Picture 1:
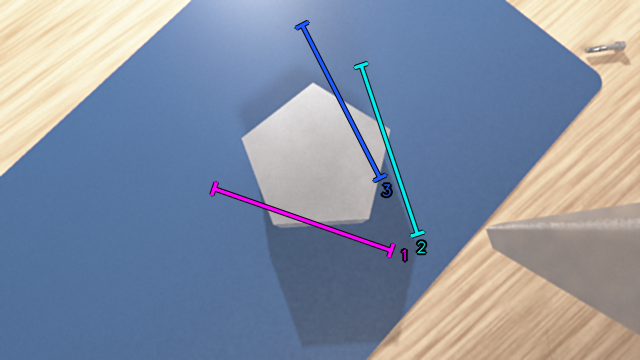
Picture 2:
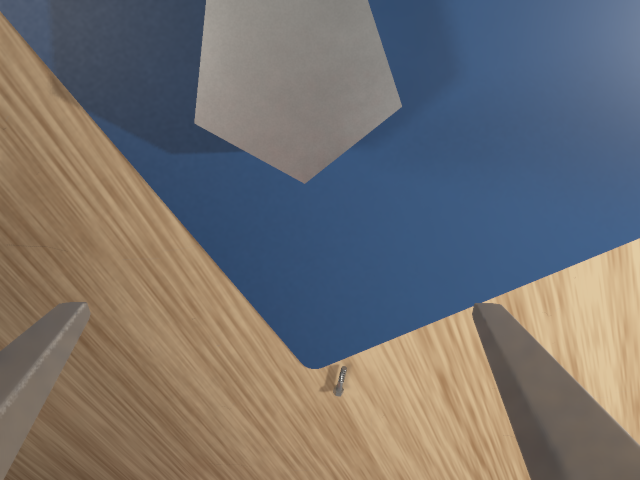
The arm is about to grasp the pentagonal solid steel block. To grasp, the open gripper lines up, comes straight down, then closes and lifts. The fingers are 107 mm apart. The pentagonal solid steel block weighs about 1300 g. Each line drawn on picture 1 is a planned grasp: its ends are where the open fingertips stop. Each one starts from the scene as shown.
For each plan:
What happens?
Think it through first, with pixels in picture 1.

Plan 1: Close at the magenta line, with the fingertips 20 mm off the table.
Open fingertips: (214, 188) and (391, 250)
Way in: clear.
The fingers overlap it by 18 mm from their tips.
They meet a corner or a slope.
That's too steep for friction to hold.
Answer: It slips out as the fingers close.

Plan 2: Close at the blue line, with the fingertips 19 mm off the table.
Open fingertips: (302, 25) and (379, 177)
Way in: a finger hits the pentagonal solid steel block at (379, 175).
Answer: A finger hits the pentagonal solid steel block on the way in.
